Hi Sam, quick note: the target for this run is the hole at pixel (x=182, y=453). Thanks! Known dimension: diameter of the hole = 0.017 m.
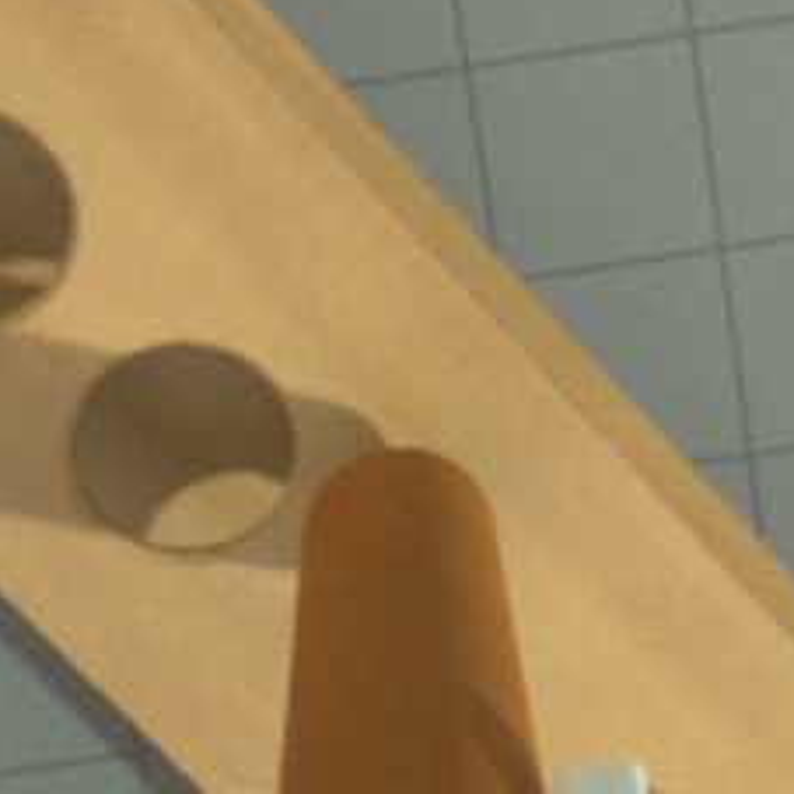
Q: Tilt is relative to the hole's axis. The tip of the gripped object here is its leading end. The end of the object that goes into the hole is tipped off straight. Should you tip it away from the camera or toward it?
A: toward
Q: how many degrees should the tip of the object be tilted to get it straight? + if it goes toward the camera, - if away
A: +8°
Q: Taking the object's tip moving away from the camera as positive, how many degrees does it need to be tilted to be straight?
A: -8°
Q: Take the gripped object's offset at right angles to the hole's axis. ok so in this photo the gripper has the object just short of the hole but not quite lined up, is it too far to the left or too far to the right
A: too far to the right
